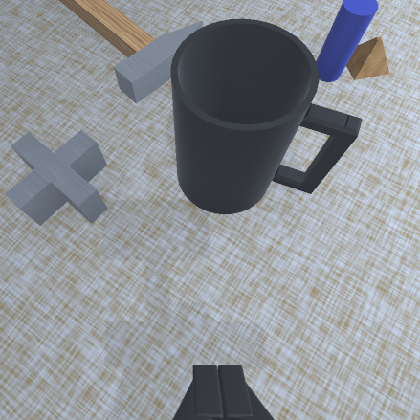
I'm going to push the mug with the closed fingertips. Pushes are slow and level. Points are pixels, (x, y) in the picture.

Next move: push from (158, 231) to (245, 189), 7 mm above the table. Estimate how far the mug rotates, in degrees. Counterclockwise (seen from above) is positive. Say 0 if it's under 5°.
33
